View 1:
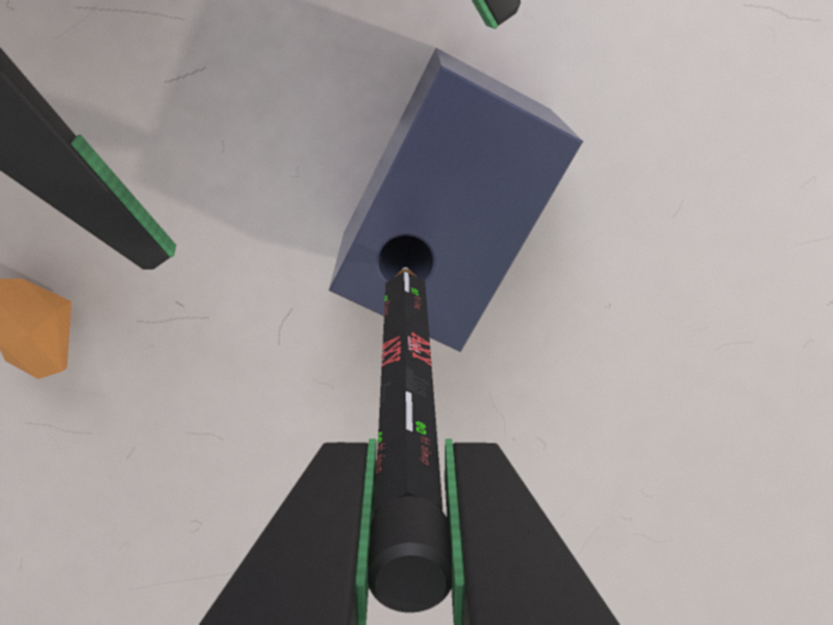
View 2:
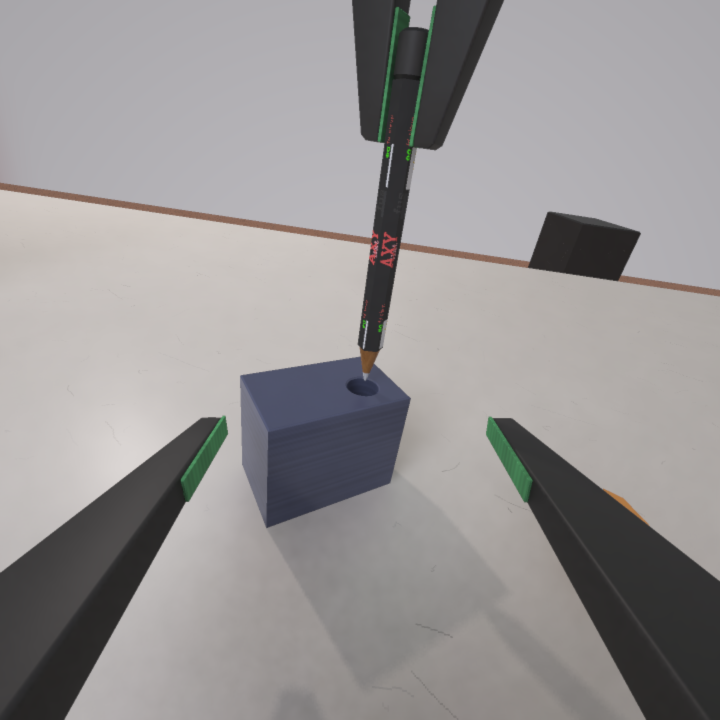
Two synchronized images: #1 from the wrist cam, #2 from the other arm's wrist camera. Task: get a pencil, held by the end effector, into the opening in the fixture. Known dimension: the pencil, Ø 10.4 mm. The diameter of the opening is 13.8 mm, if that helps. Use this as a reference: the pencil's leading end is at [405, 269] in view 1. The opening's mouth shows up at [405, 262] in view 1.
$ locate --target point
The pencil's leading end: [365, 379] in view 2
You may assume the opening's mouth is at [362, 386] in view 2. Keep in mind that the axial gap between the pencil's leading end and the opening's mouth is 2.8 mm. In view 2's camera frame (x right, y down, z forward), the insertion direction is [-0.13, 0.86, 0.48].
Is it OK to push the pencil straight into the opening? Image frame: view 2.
Yes. It's lined up and straight, so slide it straight in.
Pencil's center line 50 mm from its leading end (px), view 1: [406, 354]
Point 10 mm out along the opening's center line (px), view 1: [405, 275]
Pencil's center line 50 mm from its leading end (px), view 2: [382, 263]
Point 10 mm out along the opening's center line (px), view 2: [366, 366]
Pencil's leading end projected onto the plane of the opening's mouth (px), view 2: [364, 385]
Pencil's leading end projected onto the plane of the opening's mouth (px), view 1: [405, 265]

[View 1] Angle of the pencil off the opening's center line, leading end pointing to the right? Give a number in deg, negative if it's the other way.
-1

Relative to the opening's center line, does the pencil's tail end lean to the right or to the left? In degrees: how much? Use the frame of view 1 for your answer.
Right, 1 degree
